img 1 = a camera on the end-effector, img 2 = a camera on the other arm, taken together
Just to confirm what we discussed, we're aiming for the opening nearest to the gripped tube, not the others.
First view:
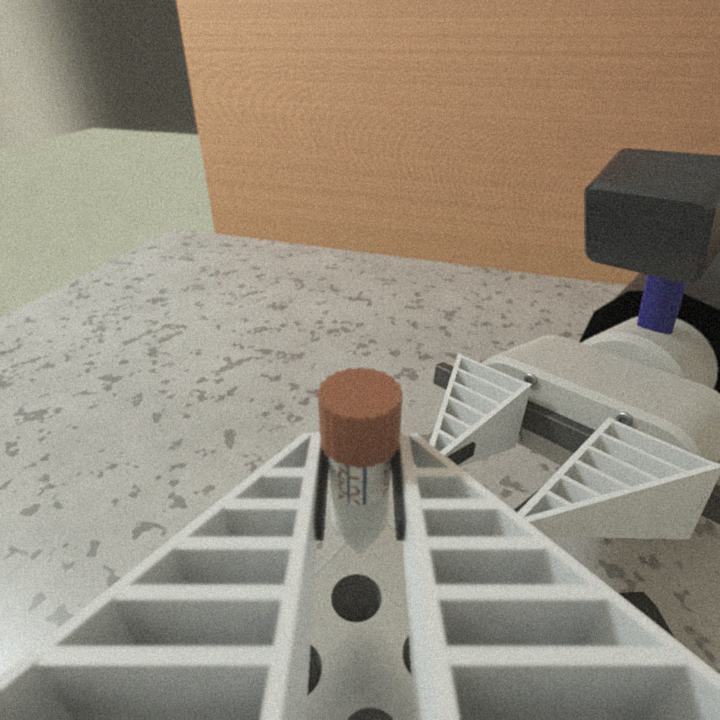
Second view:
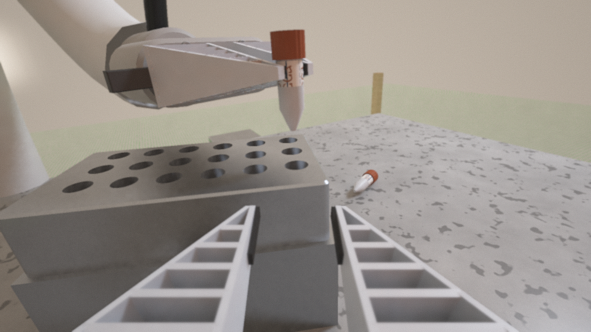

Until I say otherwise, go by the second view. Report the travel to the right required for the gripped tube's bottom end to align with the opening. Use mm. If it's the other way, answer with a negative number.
0.5
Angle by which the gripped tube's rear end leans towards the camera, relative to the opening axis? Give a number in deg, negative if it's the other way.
0
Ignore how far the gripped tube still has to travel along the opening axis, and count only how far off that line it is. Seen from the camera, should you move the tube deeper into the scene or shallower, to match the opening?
Deeper
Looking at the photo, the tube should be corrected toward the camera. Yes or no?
No
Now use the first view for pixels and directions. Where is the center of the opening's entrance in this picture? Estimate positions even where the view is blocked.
x=356, y=597
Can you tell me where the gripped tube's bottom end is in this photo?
x=360, y=548
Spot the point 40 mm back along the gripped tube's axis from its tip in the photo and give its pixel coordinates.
x=360, y=400
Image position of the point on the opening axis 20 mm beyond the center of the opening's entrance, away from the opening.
x=356, y=542
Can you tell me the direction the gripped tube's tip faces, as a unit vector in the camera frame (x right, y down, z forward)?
[0.00, 0.83, 0.55]
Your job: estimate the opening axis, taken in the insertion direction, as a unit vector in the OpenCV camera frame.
[0.00, 0.83, 0.55]
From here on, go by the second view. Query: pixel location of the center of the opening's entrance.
x=296, y=165
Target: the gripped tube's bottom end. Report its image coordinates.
x=293, y=130
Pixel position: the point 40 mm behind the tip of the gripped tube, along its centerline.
x=287, y=36
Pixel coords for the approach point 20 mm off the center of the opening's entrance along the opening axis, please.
x=294, y=125
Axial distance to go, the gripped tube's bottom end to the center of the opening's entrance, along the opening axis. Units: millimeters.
18.1 mm
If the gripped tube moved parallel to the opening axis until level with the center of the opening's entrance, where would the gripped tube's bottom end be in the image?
x=295, y=165
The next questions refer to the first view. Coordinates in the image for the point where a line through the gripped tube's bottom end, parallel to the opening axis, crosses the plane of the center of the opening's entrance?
x=360, y=596
